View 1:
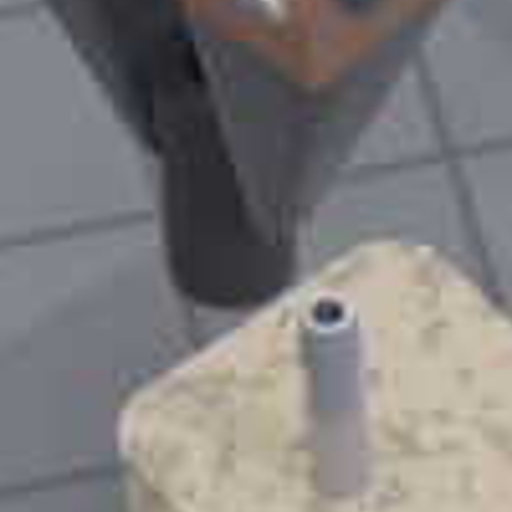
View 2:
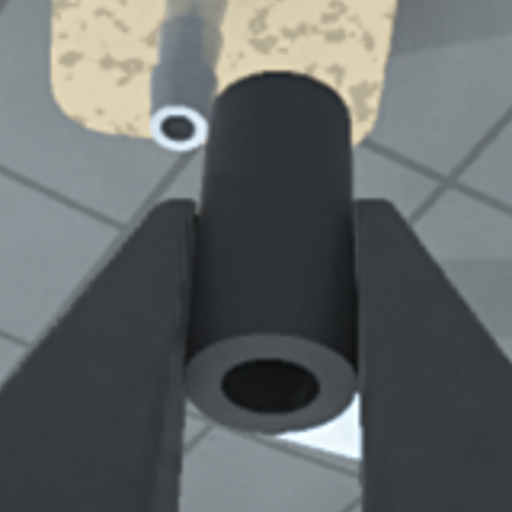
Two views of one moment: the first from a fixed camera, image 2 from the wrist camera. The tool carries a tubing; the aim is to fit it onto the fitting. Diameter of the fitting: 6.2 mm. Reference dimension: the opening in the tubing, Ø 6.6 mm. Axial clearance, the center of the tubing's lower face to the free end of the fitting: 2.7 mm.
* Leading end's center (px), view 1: x=231, y=261
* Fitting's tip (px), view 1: x=327, y=312
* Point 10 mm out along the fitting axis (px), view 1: x=321, y=244
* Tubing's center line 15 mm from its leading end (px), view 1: x=226, y=153
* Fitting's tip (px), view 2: x=178, y=128
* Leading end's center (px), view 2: x=280, y=121
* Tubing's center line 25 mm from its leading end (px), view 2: x=271, y=364
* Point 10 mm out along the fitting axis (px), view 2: x=167, y=208
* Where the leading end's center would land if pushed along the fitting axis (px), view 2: x=280, y=101
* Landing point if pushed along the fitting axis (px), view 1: x=233, y=279
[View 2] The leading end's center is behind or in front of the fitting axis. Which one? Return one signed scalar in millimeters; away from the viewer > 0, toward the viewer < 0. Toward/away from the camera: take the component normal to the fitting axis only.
-4.0
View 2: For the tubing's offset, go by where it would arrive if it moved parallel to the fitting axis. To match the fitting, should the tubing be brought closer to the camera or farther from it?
Farther
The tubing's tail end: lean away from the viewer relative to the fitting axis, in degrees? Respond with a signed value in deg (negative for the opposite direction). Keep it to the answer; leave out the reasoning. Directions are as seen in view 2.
2.9
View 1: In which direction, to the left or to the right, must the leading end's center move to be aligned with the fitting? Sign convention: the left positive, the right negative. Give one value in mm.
-8.1
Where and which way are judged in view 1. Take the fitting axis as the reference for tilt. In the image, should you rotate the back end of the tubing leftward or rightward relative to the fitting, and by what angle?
Leftward, 2.2°
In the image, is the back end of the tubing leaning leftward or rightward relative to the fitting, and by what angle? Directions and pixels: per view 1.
Rightward, 2.2°
